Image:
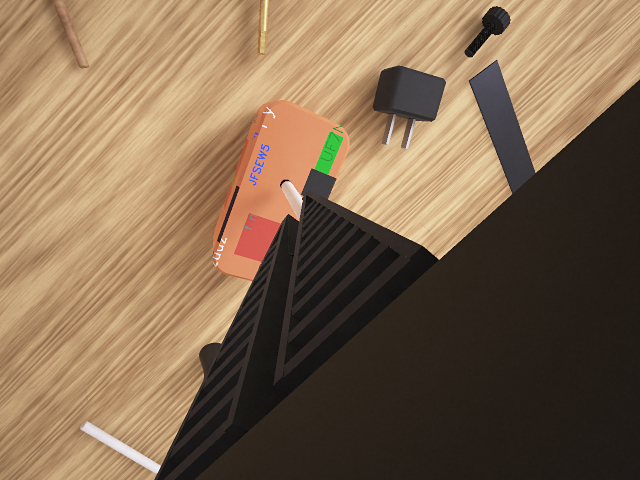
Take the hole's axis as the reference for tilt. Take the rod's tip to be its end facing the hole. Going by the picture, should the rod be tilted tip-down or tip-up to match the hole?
tip-down

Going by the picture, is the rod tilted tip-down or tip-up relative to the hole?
tip-up
